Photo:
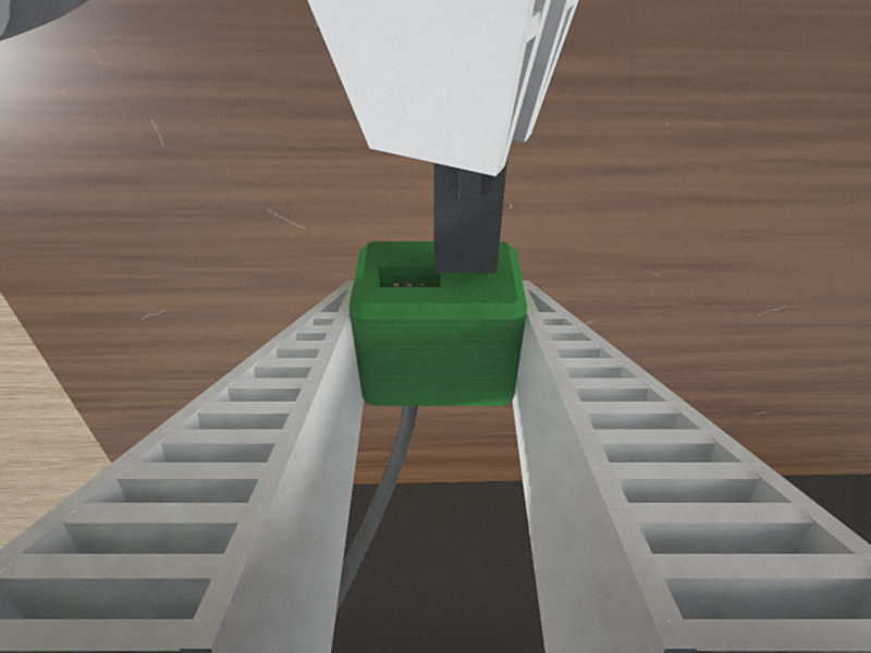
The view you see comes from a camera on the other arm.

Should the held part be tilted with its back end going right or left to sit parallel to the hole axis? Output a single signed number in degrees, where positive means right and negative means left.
0
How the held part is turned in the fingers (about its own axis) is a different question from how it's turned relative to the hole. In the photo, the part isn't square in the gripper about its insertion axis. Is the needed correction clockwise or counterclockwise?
Clockwise
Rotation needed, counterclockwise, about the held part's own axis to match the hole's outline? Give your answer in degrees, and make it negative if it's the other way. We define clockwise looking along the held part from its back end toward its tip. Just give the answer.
+1
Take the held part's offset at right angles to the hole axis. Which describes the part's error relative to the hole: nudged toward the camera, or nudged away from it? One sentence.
It's nudged toward the camera.
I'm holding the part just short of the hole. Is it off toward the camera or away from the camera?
It's off toward the camera.
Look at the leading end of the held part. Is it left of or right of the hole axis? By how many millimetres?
8.5 mm right
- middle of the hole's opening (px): [408, 276]
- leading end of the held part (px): [465, 265]
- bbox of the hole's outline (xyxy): [375, 266, 440, 287]
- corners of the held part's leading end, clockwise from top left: [434, 256], [494, 256], [496, 274], [434, 274]
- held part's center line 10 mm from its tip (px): [467, 205]
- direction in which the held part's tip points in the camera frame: [0.00, 0.74, 0.67]
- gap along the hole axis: 2.6 mm
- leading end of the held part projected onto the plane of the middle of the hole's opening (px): [464, 279]
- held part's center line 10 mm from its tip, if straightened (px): [467, 205]
